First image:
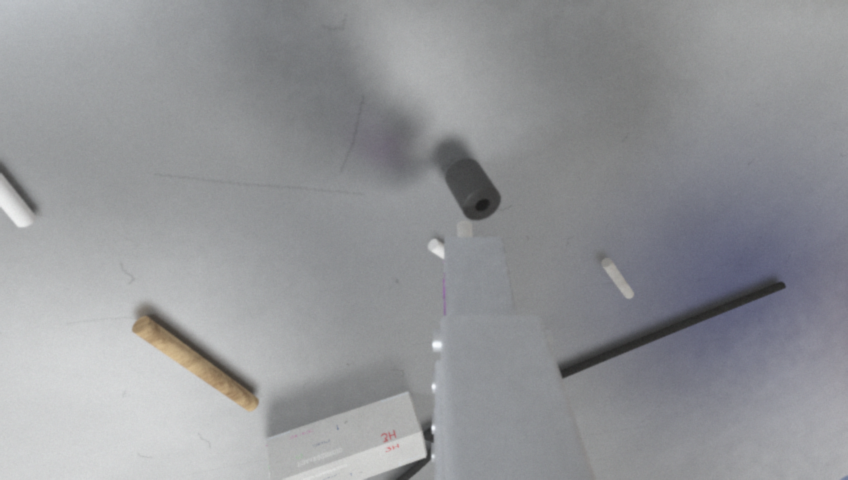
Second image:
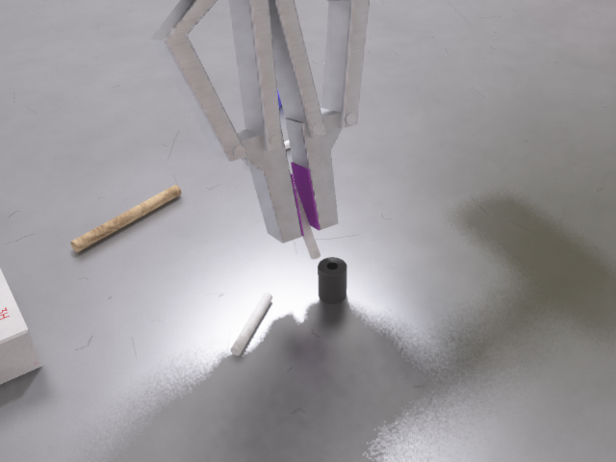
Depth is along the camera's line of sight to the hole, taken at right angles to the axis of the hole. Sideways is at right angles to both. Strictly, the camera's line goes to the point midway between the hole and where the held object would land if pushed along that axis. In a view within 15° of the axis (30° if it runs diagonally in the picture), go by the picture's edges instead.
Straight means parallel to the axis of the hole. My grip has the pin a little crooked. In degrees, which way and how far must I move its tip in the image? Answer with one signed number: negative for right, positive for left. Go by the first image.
19.9°
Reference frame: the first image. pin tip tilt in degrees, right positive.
19.9
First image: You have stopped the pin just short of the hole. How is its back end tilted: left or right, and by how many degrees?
Left, 19.9°
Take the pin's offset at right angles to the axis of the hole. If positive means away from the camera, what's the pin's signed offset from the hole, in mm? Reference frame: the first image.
+1.1 mm
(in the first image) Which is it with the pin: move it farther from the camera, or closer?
Move it closer to the camera, 1.1 mm.
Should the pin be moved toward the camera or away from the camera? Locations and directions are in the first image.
toward the camera
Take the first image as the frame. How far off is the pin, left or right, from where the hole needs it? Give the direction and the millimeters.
7.8 mm left
